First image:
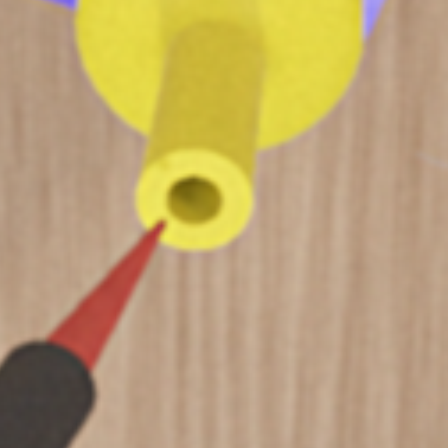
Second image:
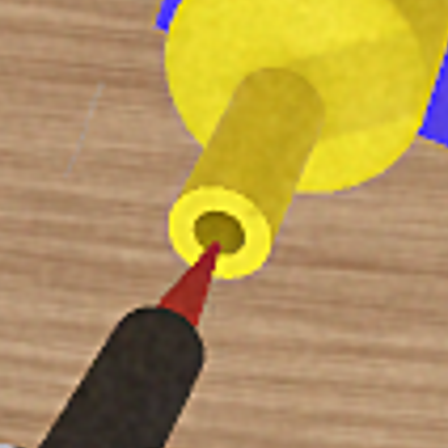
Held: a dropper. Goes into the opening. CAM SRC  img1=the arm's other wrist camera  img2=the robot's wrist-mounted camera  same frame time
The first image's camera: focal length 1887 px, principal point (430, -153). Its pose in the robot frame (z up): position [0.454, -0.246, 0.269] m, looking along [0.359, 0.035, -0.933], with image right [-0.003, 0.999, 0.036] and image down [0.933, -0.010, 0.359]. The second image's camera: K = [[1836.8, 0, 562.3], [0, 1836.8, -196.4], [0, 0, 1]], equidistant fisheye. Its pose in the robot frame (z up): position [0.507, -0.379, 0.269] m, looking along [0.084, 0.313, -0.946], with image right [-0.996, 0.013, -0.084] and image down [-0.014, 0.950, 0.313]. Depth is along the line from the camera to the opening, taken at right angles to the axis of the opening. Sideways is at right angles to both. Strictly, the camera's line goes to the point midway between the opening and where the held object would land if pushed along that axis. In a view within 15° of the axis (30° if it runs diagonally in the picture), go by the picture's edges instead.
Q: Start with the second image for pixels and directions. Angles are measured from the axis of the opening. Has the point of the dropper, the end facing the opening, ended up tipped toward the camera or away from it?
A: Away from it

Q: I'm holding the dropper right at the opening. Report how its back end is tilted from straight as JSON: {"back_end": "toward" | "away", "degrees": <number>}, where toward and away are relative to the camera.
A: {"back_end": "toward", "degrees": 13.9}

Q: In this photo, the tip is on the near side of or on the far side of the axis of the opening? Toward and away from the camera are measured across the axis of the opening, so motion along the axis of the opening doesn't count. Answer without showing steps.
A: Near side
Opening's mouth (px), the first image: (194, 200)
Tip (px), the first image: (162, 222)
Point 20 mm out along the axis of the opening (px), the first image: (178, 307)
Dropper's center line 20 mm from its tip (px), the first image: (94, 318)
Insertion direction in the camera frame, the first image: [-0.04, -0.36, 0.93]
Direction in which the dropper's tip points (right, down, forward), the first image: [0.19, -0.27, 0.94]
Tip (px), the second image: (215, 246)
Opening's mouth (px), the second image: (219, 233)
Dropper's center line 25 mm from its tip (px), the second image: (171, 325)
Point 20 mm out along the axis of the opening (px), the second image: (174, 327)
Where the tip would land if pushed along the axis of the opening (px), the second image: (230, 214)
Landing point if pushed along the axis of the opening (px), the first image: (168, 187)

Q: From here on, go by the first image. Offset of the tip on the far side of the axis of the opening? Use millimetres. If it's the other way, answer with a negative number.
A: -1.2

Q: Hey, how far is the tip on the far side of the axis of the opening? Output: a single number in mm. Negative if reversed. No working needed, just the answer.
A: -1.2

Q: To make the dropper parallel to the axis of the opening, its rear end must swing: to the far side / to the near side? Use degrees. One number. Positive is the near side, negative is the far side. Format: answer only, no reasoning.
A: -2.5

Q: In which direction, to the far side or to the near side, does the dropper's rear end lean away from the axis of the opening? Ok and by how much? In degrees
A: 2.5° to the near side
